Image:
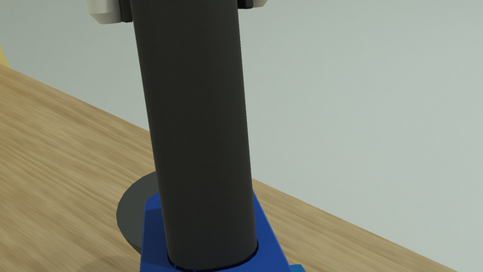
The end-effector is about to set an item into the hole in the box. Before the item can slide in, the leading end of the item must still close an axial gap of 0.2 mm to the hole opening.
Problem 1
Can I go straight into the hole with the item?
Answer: Yes. It's lined up and straight, so push it straight in.
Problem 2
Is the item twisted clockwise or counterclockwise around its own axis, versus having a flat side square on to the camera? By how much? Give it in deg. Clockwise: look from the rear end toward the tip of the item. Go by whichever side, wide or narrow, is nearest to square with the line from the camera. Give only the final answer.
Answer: 3° counterclockwise
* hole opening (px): (209, 229)
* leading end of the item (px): (209, 229)
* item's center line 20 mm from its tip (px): (199, 148)
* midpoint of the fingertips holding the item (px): (184, 14)
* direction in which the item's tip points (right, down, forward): [0.08, 0.95, 0.31]
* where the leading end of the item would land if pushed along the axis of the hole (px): (209, 230)
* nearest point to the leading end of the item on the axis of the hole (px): (209, 228)
